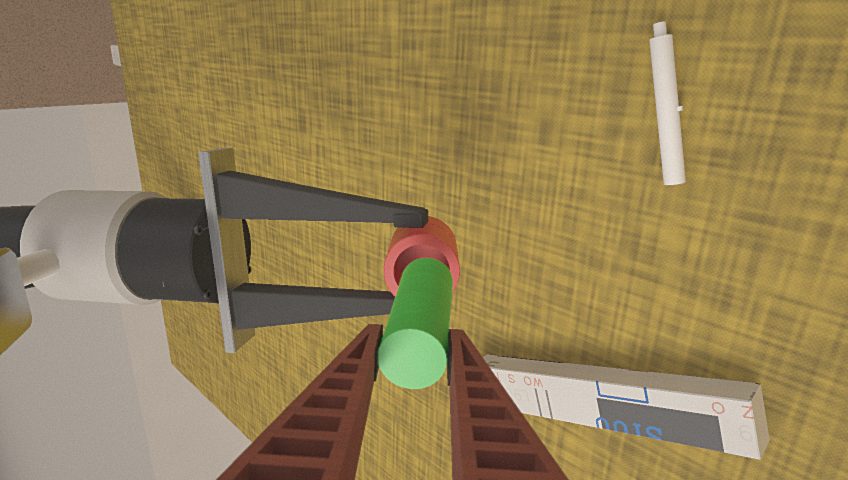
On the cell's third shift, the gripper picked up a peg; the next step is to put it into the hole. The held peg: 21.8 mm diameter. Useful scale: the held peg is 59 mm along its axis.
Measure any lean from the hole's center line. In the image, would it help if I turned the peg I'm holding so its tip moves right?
No

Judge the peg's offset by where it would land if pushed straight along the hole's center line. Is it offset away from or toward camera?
Toward

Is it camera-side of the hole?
Yes.

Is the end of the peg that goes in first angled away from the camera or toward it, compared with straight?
toward

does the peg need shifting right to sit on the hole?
no
